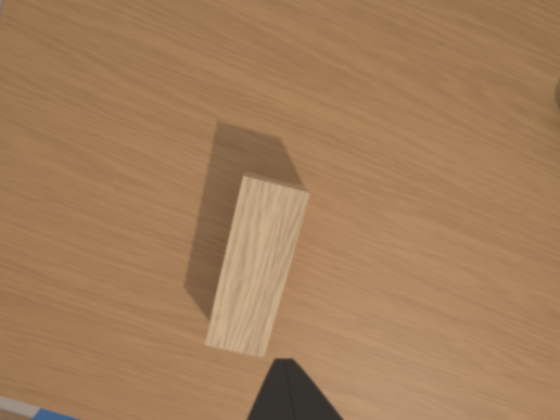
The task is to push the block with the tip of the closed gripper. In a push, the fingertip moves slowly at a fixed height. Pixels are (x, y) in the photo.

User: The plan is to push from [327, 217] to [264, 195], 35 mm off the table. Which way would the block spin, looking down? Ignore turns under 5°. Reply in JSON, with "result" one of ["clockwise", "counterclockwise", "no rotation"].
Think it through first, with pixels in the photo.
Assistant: In the photo, it goes mostly left.
The center of mass is at [254, 265]. Projected to the push's height, it's at [254, 271].
The push's line passes above the center of mass.
Pushing left, above the center of mass, turns it counterclockwise.
Answer: {"result": "counterclockwise"}
